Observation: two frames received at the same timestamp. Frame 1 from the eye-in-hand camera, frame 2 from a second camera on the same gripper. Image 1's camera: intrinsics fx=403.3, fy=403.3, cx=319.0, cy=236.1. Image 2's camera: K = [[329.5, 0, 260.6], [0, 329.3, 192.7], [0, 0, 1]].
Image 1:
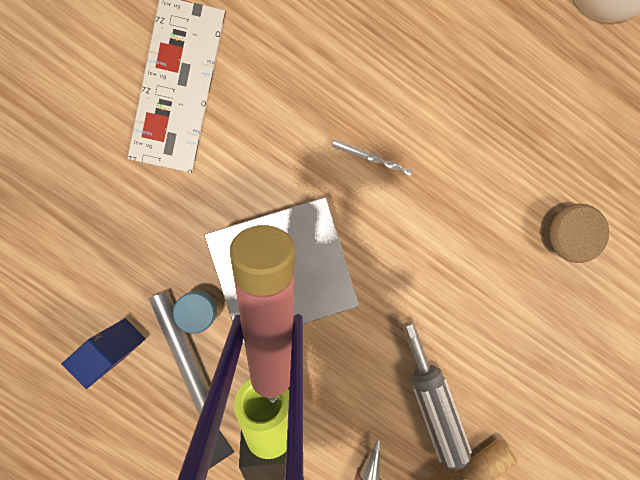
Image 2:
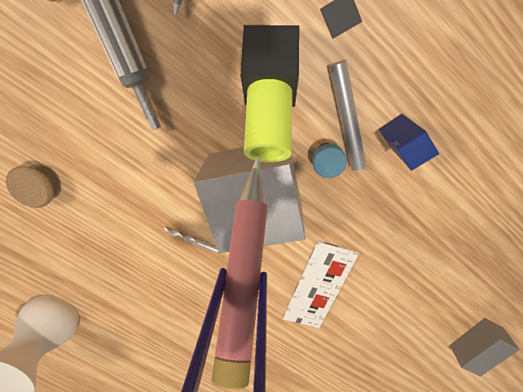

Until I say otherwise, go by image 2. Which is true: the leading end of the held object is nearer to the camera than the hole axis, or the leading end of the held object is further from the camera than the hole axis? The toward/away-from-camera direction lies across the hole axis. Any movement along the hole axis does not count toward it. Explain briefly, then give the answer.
Image 2: leading end at (257,158), hole at (267,153)
Image 1: leading end at (272,400), hole at (262,401)
Let g be the gap along the axis, d the offset away from image 2's camera, and s the offset to the right in image 2
s ≈ -5.8 mm
In image 2 it looks 3.3 mm out along the axis: 0.93 g + 0.38 d + 0.01 s = 3.3
In image 1 it looks -1.1 mm out along the axis: 0.41 g + 0.87 d + 0.28 s = -1.1
Solving: g = 4.2 mm, d = -1.4 mm
=> nearer
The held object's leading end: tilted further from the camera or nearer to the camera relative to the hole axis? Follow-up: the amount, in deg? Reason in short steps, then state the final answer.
If it were straight, the held object would be seen about 69° from end-on
It's seen about 65° from end-on
Its rear end leans 69 - 65 = 4° nearer to the camera, so its leading end points further from the camera
=> 4° further
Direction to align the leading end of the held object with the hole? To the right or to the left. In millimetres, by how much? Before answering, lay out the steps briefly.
Leading end at (257,158), hole at (267,153)
Gap along the axis ≈ 4.1 mm
Pushed straight in, it lands at (258,152)
Its miss has a component of 9.5 px to the left
Scale that way ≈ 1.63 px/mm
Offset = 9.5 / 1.63 = 5.8 mm
=> 5.8 mm right
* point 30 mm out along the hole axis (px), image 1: (255,374)
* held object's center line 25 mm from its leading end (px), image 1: (271,381)
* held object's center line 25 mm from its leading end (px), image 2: (252,197)
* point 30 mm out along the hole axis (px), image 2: (265,201)
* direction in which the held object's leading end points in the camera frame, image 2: [0.11, -0.94, 0.32]
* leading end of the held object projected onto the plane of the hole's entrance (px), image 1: (273,403)
